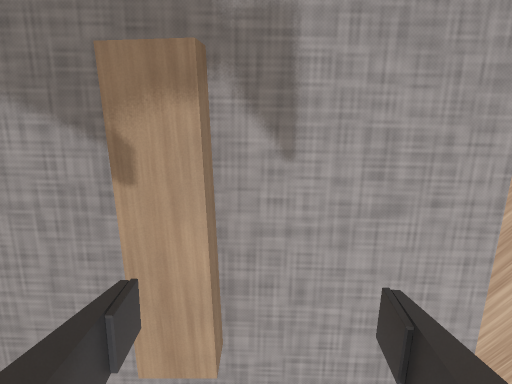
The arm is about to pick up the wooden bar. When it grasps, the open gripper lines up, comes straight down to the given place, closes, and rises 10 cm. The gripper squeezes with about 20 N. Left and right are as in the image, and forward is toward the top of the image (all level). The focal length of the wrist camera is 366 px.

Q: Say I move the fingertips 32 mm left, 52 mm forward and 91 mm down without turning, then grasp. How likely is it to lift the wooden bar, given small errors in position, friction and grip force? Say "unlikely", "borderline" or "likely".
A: unlikely
